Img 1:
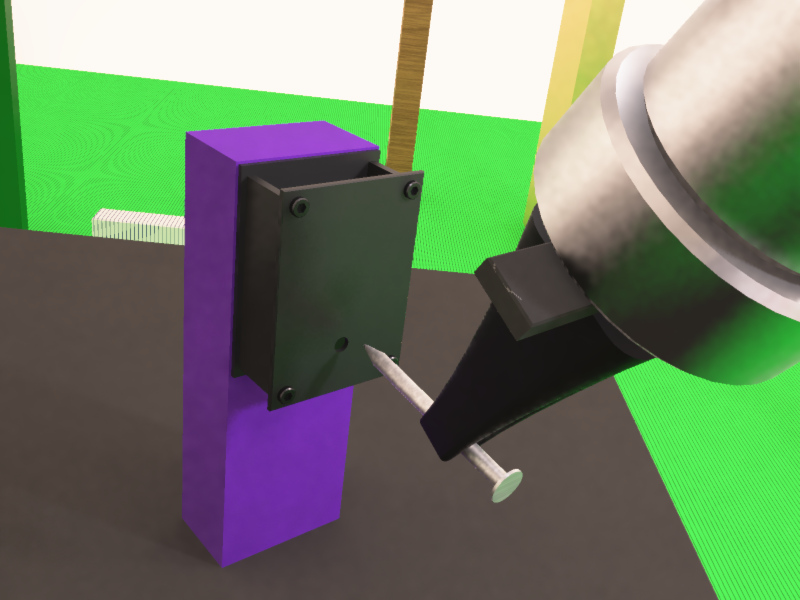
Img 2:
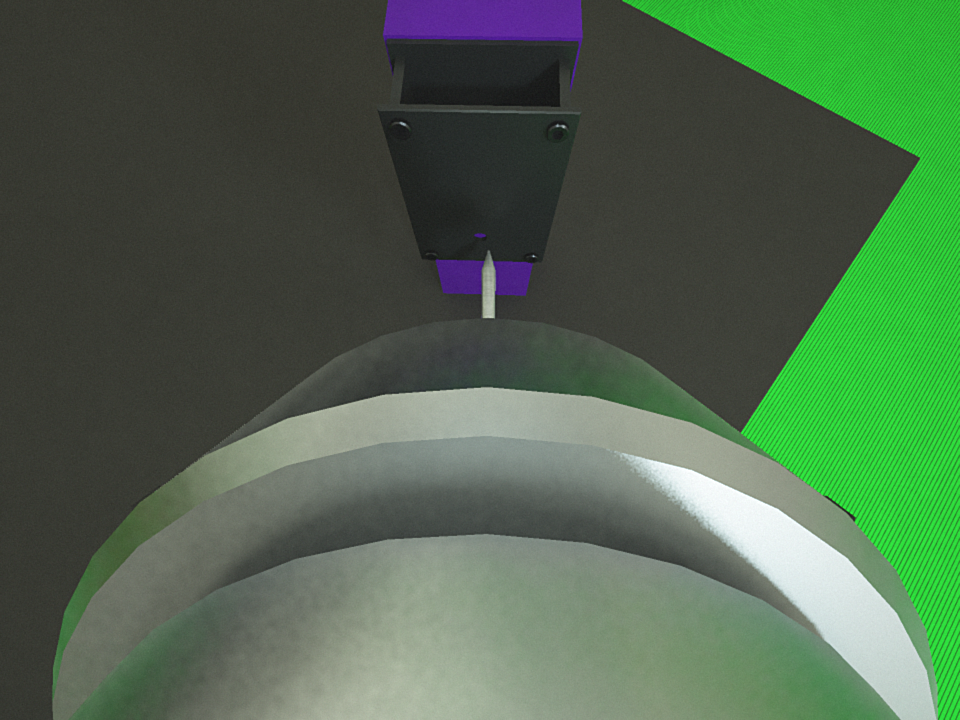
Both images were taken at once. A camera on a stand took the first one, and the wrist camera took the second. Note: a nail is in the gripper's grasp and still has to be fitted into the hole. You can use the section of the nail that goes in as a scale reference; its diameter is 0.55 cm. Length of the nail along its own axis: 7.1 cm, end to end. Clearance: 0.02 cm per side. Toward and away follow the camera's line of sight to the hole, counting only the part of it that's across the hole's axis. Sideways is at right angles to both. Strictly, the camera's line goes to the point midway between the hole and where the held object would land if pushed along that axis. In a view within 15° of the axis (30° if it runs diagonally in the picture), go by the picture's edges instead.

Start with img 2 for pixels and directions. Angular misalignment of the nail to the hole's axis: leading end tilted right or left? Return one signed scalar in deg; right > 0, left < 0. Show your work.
Leading end at (488, 250)
20 mm back along its center line: (488, 299)
If it were straight, that would be at (486, 296)
The difference has a component of 1.6 px right
At about 2.55 px/mm, that's 1.6 / 2.55 = 0.6 mm
Its tail end leans asin(0.6 / 20) = 2° that way, so its leading end points left
Final answer: -2

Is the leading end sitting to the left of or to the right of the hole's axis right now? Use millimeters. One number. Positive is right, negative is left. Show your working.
Leading end at (488, 250), hole at (479, 237)
Gap along the axis ≈ 7.8 mm
Pushed straight in, it lands at (489, 233)
Its miss has a component of 9.1 px right
Scale that way ≈ 2.43 px/mm
Offset = 9.1 / 2.43 = 3.7 mm
Final answer: 3.7

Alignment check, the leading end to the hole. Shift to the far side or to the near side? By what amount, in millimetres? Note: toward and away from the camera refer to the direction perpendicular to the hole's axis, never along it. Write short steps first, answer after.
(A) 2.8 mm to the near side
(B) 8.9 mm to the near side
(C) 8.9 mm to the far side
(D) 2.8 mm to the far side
Img 2: leading end at (488, 250), hole at (479, 237)
Img 1: leading end at (364, 345), hole at (341, 344)
Let g be the gap along the axis, d the offset away from img 2's camera, and s the offset to the right in img 2
s ≈ 3.8 mm
In img 2 it looks 4.9 mm out along the axis: 0.83 g + 0.55 d - 0.01 s = 4.9
In img 1 it looks -4.6 mm across the axis (down is positive): 0.76 d - 0.65 s = -4.6
Solving: g = 7.8 mm, d = -2.8 mm
Final answer: D

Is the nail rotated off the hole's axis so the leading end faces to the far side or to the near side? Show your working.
If it were straight, the nail would be seen about 58° from end-on
It's seen about 69° from end-on
Its tail end leans 69 - 58 = 11° to the far side, so its leading end points to the near side
Final answer: Near side

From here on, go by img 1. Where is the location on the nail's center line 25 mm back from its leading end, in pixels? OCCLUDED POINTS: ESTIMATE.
(410, 390)

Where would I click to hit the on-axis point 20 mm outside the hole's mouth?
(376, 371)

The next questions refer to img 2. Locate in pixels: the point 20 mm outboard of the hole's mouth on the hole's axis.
(478, 281)

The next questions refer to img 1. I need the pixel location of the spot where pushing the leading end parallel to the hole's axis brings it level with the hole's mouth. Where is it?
(351, 335)
